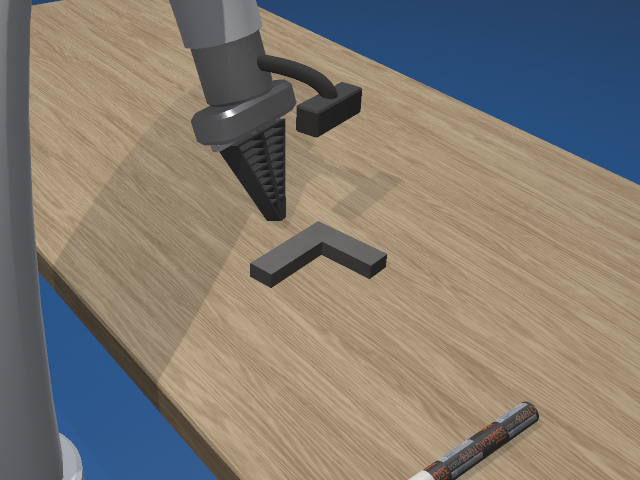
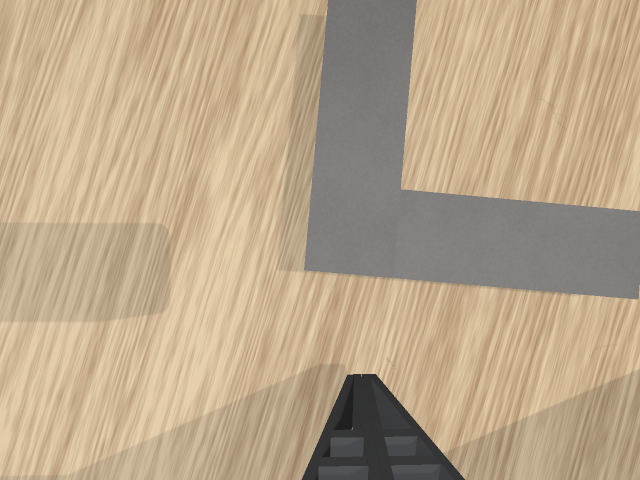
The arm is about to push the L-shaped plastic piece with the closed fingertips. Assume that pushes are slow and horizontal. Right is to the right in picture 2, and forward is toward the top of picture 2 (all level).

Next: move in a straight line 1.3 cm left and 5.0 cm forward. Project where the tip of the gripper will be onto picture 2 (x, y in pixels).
[314, 220]

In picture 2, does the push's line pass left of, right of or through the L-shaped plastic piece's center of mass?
Left of it

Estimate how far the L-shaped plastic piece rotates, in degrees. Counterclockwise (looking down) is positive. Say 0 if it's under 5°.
-20
